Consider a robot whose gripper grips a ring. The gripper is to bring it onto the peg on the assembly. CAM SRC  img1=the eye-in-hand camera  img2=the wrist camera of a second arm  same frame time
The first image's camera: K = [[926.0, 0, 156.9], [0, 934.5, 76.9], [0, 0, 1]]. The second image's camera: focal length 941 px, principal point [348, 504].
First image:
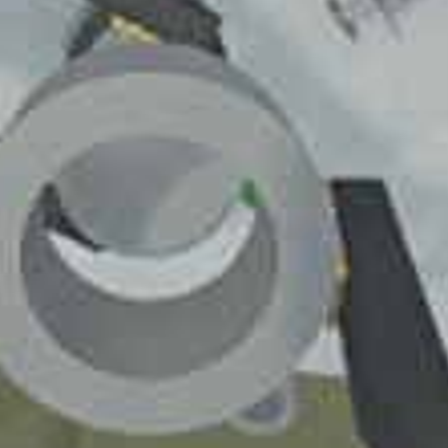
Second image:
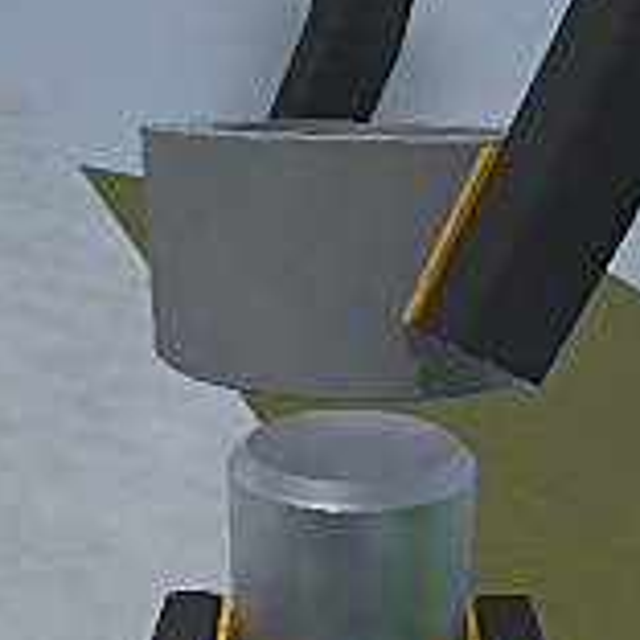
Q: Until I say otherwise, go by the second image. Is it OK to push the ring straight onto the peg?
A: Yes. It's lined up and straight, so guide it straight on.
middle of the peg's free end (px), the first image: [149, 173]
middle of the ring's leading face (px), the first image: [149, 197]
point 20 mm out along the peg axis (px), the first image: [150, 226]
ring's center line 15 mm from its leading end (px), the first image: [149, 243]
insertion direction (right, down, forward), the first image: [-0.01, -0.20, 0.98]
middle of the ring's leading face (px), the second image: [353, 343]
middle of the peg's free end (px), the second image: [352, 442]
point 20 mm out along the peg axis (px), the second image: [356, 242]
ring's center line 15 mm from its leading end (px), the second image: [356, 183]
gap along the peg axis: 10.3 mm
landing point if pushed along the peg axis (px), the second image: [351, 442]
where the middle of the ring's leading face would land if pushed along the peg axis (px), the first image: [148, 172]
